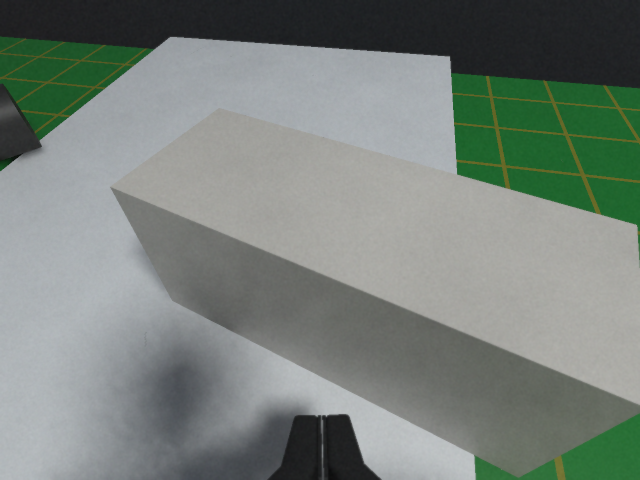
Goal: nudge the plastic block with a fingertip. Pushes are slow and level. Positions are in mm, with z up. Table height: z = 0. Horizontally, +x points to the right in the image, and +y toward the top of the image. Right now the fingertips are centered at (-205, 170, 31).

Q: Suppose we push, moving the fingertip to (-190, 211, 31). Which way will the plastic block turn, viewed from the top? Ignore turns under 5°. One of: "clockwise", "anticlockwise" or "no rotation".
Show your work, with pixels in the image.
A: The push goes from (322, 434) to (366, 299).
In the image, it goes mostly up.
The center of mass is at (351, 271).
The push's line passes right of the center of mass.
Pushing up, right of the center of mass, turns it counterclockwise.
Answer: anticlockwise
